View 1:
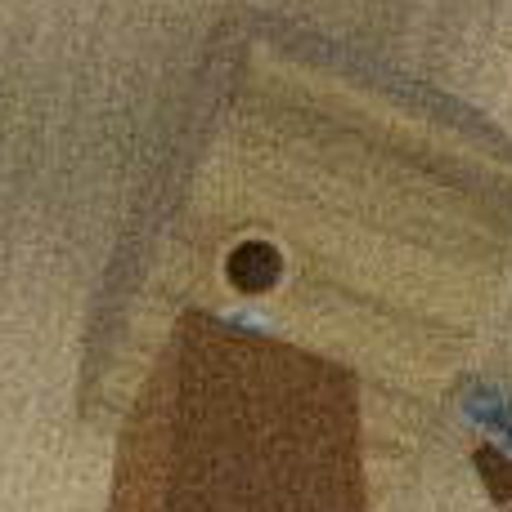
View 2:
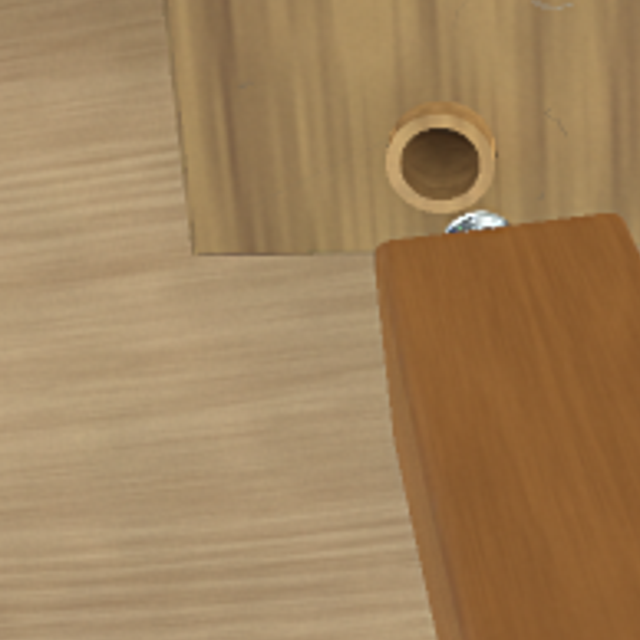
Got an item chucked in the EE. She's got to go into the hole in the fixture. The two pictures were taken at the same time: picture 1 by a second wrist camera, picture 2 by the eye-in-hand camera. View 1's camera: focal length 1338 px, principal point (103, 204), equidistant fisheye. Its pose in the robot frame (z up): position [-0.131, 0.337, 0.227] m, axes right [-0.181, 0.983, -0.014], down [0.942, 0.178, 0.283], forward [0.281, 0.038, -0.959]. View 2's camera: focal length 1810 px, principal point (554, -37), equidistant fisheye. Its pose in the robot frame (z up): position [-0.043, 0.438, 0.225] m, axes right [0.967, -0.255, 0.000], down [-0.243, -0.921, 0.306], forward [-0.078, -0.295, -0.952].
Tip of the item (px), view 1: (237, 330)
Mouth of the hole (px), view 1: (254, 267)
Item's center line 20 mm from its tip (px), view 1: (234, 418)
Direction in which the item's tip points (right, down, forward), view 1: [0.10, -0.43, 0.90]
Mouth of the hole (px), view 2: (440, 164)
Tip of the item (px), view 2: (478, 245)
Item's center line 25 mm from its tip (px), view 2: (521, 376)
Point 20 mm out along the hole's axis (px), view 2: (427, 250)
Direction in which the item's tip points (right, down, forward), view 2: [-0.18, -0.31, 0.93]
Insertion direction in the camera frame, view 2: [0.00, -0.31, 0.95]
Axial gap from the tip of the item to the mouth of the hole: 15.4 mm
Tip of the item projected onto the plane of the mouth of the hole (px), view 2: (484, 180)
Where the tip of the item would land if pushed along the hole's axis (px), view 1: (228, 290)

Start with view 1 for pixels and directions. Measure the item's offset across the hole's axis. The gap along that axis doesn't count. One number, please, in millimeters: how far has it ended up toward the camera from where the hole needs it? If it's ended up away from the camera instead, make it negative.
-2.4 mm

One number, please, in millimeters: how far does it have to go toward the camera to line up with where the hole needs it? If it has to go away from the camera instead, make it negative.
+2.4 mm

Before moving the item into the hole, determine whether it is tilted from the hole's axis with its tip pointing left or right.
Right

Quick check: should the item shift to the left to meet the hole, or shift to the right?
It should shift to the right.

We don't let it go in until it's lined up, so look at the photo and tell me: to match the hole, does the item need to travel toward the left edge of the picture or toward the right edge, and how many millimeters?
Toward the right edge, 4.3 mm

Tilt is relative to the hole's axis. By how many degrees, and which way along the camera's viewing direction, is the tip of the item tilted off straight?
8° toward the camera

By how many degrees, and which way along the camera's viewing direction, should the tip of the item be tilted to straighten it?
8° away from the camera
